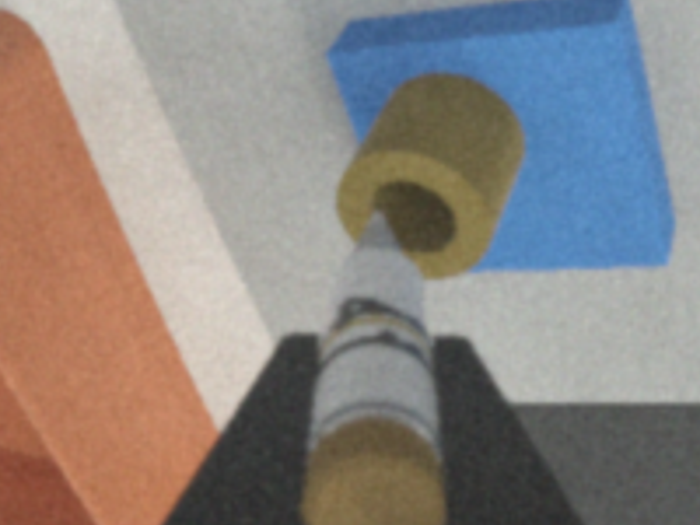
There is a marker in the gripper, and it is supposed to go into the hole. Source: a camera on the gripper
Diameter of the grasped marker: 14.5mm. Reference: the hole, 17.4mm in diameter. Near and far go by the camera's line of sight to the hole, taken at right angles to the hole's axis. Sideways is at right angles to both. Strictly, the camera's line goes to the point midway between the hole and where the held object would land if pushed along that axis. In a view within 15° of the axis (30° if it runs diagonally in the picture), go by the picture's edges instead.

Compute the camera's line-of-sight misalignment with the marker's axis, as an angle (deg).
20°
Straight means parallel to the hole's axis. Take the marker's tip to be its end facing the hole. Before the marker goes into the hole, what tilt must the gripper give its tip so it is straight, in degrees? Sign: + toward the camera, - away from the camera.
+27°
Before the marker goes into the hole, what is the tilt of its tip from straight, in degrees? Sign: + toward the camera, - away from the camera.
-27°
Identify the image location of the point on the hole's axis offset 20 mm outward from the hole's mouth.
(375, 290)
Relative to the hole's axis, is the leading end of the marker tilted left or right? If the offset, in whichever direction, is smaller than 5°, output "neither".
left
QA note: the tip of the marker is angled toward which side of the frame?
Left
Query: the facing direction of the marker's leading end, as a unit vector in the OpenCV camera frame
[-0.03, -0.21, 0.98]
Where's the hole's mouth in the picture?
(411, 218)
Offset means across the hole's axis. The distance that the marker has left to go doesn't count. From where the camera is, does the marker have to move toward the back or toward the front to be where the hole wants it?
back
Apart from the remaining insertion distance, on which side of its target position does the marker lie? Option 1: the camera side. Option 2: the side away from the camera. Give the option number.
1
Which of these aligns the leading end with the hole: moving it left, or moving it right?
right
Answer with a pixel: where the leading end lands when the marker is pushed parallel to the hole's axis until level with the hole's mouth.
(389, 193)
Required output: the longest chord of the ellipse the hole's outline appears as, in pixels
94 px
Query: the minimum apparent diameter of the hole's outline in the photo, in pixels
67 px
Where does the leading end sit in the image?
(377, 215)
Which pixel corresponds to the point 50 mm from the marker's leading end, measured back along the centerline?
(375, 341)
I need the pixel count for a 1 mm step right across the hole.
5.4
